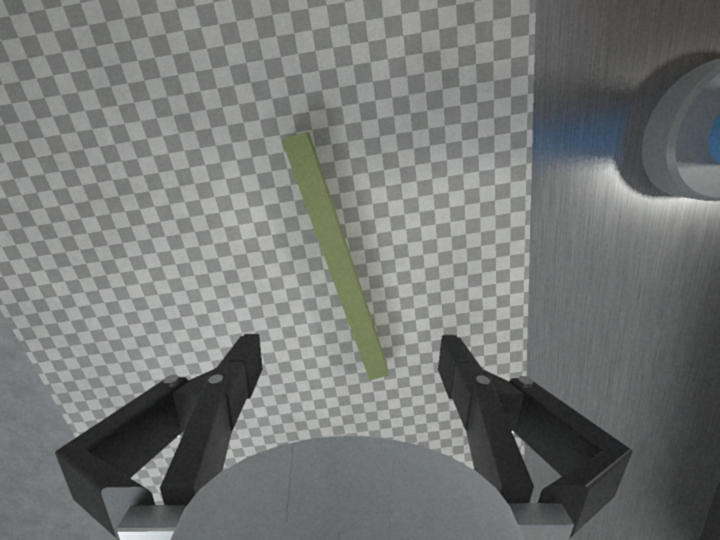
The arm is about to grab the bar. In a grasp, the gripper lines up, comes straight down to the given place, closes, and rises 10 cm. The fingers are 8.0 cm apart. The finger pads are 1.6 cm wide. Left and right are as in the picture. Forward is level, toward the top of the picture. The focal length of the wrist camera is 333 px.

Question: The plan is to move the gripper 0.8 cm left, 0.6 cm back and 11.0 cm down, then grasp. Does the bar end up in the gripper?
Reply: Yes.
